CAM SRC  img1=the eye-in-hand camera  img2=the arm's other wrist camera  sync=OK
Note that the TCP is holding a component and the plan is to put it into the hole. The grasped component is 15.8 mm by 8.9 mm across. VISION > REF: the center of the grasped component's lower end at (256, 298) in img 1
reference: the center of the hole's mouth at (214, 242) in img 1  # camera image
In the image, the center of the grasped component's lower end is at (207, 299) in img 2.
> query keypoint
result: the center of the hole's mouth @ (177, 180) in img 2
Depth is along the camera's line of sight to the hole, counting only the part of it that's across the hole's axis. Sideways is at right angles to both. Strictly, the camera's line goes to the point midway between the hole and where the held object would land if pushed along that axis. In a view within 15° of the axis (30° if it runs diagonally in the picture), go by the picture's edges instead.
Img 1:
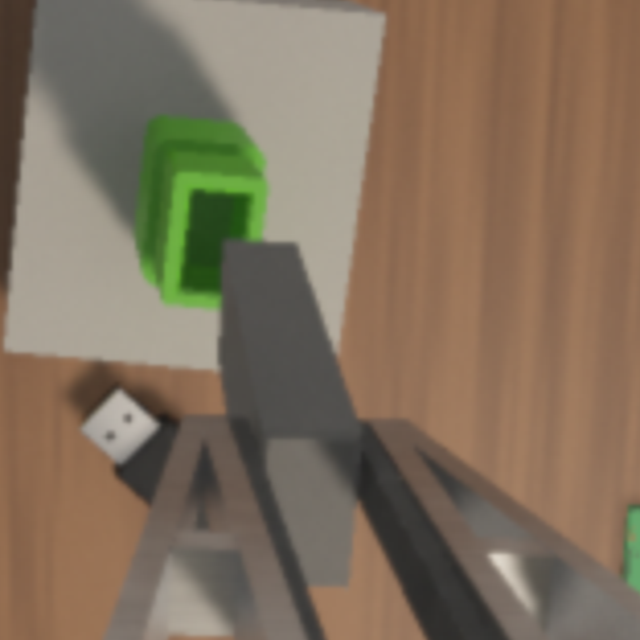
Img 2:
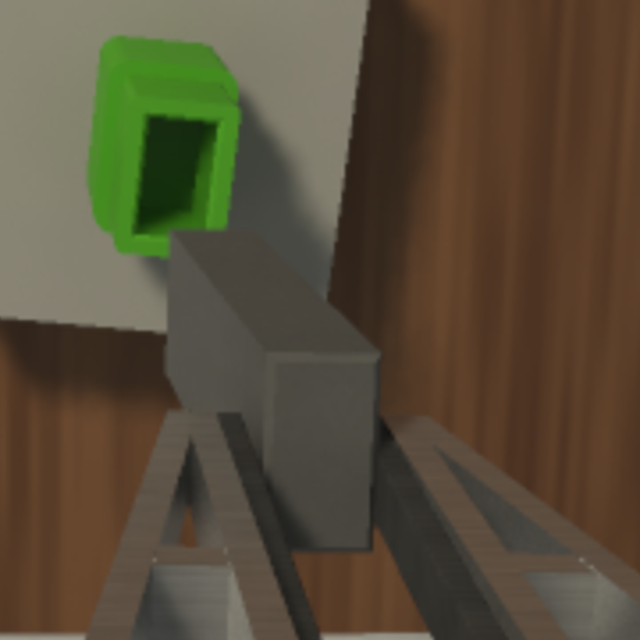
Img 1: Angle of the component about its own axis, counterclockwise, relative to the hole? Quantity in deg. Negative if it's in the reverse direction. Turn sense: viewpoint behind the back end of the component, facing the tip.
4
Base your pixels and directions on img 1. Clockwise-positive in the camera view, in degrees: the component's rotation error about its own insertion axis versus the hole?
-4°
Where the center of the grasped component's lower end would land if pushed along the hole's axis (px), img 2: (172, 205)
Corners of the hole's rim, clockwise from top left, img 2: (149, 117), (218, 124), (204, 241), (135, 235)
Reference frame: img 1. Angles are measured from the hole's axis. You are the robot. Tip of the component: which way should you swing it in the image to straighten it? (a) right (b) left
b
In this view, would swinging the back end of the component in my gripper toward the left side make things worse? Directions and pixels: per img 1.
Yes
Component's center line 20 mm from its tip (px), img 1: (272, 368)
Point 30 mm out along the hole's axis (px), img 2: (204, 246)
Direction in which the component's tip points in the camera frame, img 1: [0.06, -0.27, 0.96]
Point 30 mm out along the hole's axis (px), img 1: (241, 304)
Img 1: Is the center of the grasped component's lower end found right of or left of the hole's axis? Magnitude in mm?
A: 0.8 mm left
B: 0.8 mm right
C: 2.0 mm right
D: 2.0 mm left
C
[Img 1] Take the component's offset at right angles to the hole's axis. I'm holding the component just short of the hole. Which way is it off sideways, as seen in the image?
Right.
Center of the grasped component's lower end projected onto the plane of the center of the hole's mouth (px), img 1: (218, 221)
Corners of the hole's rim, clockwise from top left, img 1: (190, 189), (250, 194), (237, 295), (179, 290)
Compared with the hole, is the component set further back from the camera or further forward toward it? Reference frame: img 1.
Further forward
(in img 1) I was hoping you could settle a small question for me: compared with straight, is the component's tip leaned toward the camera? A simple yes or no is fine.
Yes
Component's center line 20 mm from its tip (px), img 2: (245, 350)
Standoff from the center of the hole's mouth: 38.2 mm
